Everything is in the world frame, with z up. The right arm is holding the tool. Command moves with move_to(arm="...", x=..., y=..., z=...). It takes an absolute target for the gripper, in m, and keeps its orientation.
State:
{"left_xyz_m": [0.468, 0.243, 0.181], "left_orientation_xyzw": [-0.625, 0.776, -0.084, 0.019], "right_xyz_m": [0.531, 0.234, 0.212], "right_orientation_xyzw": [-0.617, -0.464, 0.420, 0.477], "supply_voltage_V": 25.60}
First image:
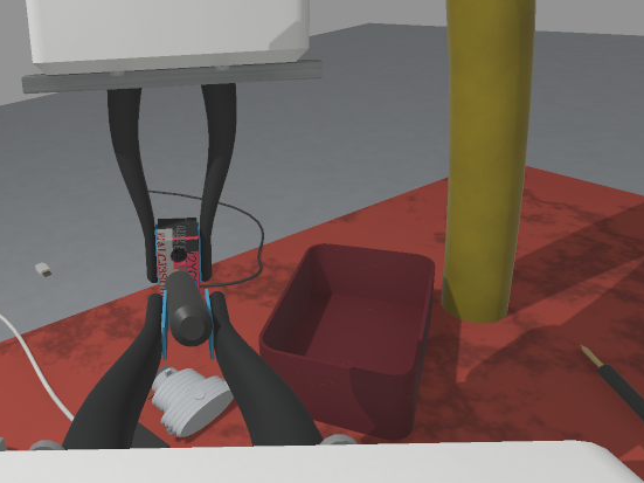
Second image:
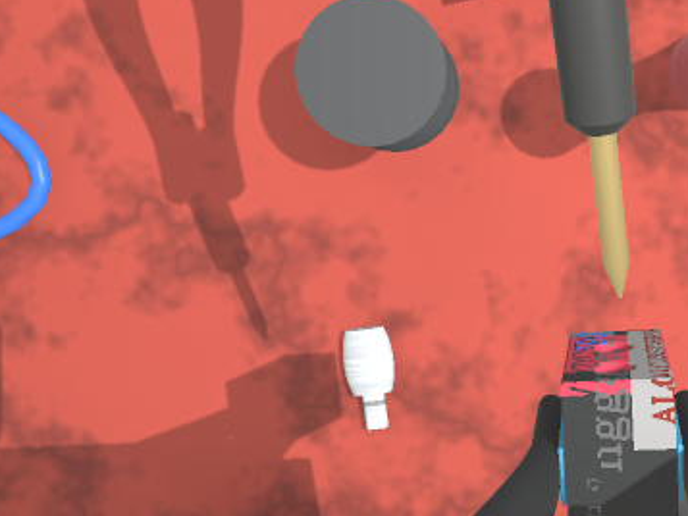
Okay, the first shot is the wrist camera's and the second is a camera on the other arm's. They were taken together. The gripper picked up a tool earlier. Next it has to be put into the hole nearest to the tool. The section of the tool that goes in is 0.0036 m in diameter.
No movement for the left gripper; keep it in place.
move_to(arm="left", x=0.468, y=0.243, z=0.181)
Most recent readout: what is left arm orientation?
[-0.625, 0.776, -0.084, 0.019]
